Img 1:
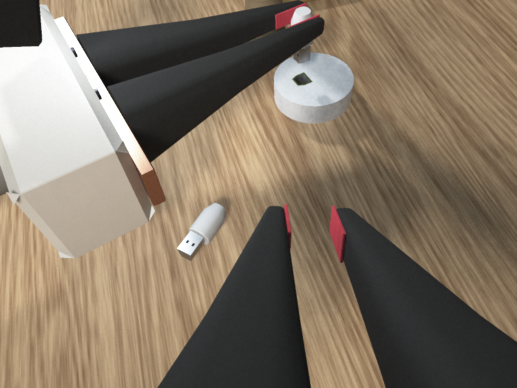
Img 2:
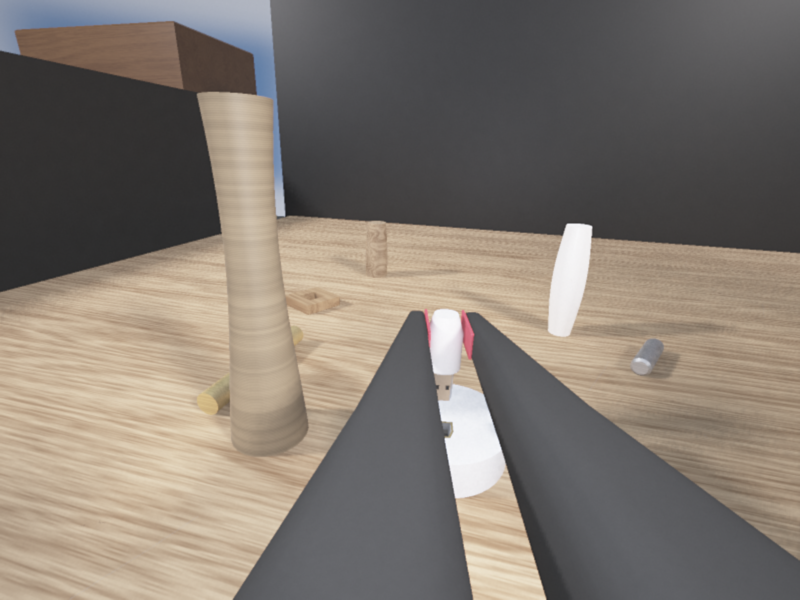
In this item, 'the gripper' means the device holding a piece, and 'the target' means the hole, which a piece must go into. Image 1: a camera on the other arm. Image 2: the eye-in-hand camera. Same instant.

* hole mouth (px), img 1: (301, 79)
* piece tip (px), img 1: (301, 59)
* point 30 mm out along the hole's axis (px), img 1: (303, 38)
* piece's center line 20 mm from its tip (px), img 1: (302, 30)
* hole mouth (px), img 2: (439, 429)
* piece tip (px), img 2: (440, 395)
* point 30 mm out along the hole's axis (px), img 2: (445, 358)
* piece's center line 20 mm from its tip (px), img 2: (444, 345)
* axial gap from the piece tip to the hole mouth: 15.2 mm
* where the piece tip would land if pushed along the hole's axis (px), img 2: (437, 429)
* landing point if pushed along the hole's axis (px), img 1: (300, 79)
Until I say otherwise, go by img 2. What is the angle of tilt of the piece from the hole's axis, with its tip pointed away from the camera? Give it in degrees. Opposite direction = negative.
0
